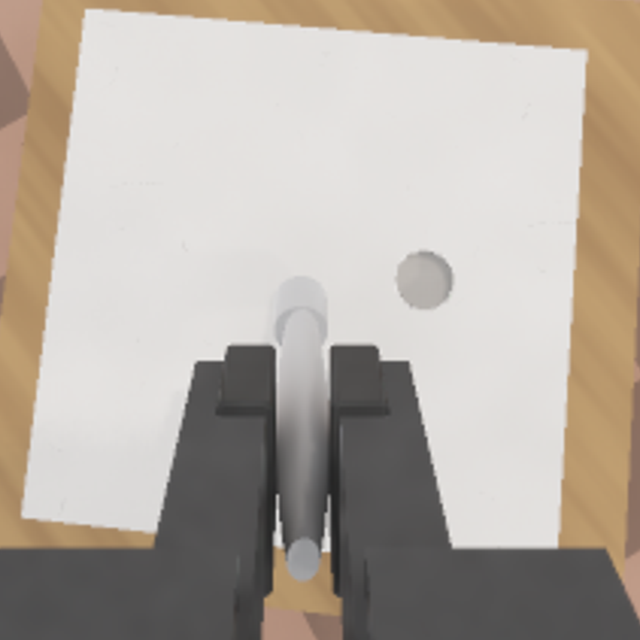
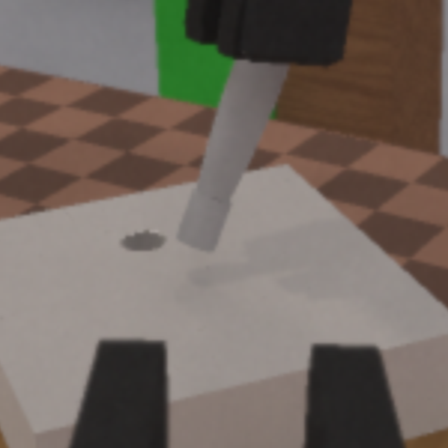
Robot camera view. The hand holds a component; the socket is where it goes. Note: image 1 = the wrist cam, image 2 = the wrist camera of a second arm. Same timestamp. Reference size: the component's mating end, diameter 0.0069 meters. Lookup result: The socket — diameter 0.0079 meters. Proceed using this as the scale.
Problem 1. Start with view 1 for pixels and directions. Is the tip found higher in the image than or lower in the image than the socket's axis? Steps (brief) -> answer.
Tip at (300, 298), socket at (424, 280)
Gap along the axis ≈ 5.7 mm
Pushed straight in, it lands at (303, 298)
Its miss has a component of 18.1 px down in the image
Scale that way ≈ 7.52 px/mm
Offset = 18.1 / 7.52 = 2.4 mm
Answer: lower

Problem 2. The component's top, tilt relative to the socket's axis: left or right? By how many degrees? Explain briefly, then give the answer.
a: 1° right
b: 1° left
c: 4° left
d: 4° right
Tip at (300, 298)
50 mm back along its center line: (303, 527)
If it were straight, that would be at (265, 300)
The difference has a component of 33.4 px right
At about 9.54 px/mm, that's 33.4 / 9.54 = 3.5 mm
Its top leans asin(3.5 / 50) = 4° that way, so its tip points left
Answer: d

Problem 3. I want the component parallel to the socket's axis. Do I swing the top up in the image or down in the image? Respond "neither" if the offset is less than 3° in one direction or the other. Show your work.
Tip at (300, 298)
50 mm back along its center line: (303, 527)
If it were straight, that would be at (265, 300)
The difference has a component of 230.8 px down in the image
At about 10.0 px/mm, that's 230.8 / 10.0 = 23.1 mm
Its top leans asin(23.1 / 50) = 28° that way, so its tip points up in the image
Answer: up

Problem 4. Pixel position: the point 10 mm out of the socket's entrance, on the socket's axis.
(424, 279)

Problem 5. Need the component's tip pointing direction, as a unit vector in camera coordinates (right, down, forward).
[-0.01, -0.24, 0.97]

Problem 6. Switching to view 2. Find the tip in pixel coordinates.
(194, 244)

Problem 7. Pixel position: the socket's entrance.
(143, 241)

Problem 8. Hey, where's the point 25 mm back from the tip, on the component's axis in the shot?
(247, 103)

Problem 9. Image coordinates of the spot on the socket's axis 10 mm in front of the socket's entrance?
(140, 189)

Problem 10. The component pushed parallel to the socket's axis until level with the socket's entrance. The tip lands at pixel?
(196, 275)

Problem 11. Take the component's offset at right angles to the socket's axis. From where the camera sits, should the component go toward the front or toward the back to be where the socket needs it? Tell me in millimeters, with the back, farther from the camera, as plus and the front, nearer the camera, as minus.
+14.2 mm

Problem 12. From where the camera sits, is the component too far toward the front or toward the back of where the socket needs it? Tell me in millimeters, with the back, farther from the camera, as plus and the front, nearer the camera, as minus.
-14.2 mm
